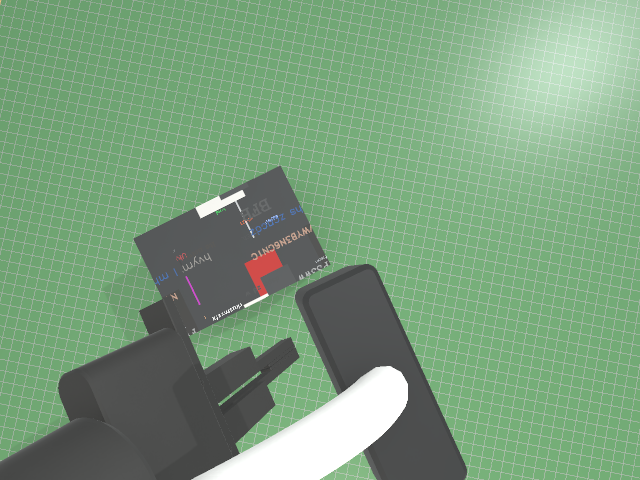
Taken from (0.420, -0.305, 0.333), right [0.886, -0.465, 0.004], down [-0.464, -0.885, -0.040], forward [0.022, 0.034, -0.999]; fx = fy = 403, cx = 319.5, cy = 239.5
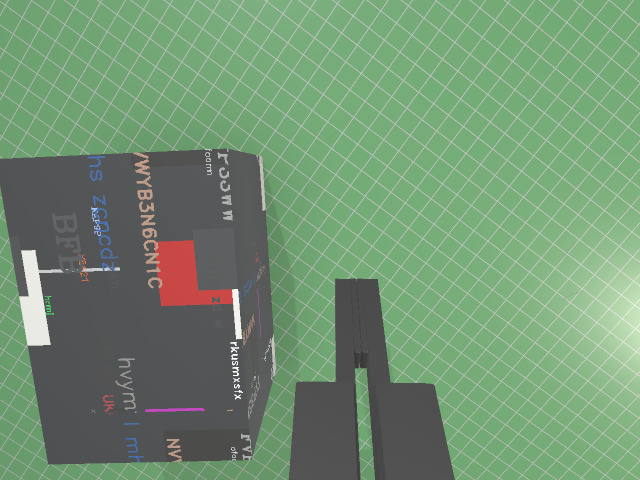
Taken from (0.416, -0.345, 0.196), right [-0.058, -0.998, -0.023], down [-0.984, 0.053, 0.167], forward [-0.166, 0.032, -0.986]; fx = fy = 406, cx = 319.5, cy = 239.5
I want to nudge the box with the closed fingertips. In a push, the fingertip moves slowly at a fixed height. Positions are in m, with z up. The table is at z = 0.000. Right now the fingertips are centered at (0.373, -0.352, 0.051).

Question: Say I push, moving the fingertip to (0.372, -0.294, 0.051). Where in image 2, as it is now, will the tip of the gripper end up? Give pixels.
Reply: (199, 298)

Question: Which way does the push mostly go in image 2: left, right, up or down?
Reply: left

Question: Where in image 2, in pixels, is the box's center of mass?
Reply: (169, 289)

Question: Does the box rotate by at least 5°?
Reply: No

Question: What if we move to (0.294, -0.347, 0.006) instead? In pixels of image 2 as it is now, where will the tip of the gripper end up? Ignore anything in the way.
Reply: (345, 412)

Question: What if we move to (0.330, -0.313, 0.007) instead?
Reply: (273, 350)

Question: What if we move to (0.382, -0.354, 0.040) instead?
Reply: (357, 257)

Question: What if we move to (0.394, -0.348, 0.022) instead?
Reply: (338, 221)
